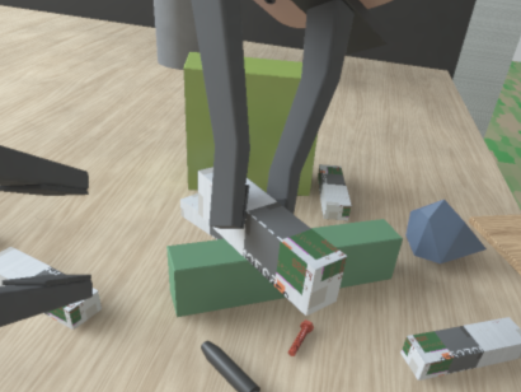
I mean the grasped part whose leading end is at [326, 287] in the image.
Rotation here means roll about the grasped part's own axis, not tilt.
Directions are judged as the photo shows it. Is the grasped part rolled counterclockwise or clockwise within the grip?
counterclockwise
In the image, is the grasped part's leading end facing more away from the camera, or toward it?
toward
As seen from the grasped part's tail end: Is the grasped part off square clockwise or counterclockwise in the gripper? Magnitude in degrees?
31° clockwise
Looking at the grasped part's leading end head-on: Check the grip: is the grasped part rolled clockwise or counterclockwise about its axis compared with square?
counterclockwise
